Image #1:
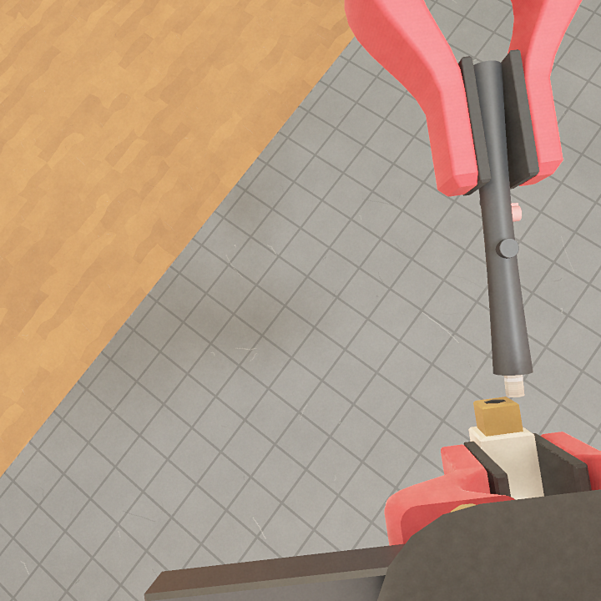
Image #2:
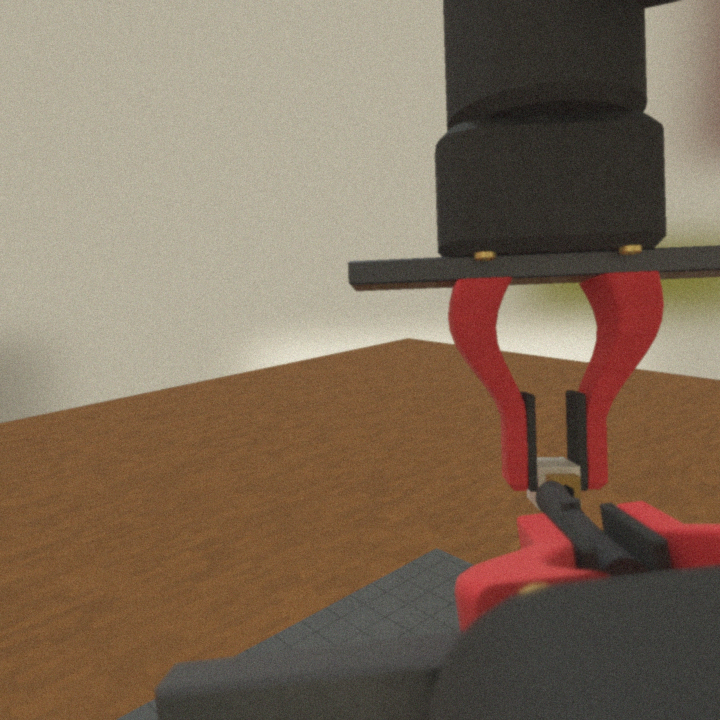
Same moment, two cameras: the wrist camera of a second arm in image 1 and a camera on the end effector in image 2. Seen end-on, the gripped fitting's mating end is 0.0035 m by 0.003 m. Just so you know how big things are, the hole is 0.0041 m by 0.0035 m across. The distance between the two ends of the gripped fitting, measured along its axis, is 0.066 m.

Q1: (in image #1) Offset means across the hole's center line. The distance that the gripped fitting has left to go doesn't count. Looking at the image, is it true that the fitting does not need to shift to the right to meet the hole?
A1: Yes
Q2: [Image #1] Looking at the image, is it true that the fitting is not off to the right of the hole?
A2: No
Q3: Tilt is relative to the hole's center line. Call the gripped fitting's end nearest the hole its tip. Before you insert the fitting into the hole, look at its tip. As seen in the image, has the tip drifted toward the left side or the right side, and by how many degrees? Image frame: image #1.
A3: The left side, 3 degrees
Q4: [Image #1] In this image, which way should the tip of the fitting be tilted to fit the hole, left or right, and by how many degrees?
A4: Right, 3 degrees
